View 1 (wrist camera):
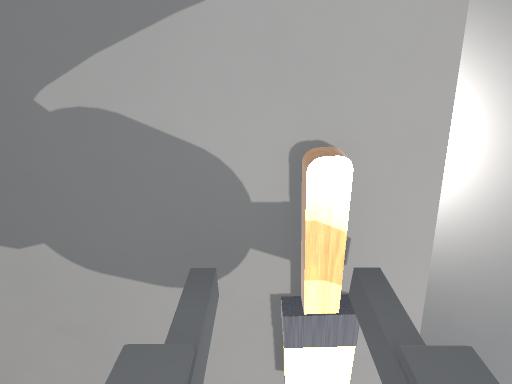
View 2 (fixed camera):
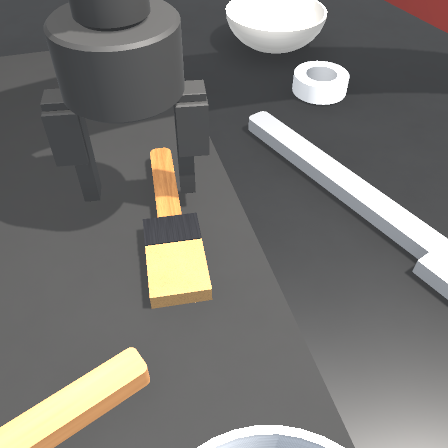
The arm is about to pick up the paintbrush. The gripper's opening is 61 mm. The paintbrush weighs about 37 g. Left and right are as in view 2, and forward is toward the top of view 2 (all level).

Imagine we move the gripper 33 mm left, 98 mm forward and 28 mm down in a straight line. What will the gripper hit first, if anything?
The paintbrush
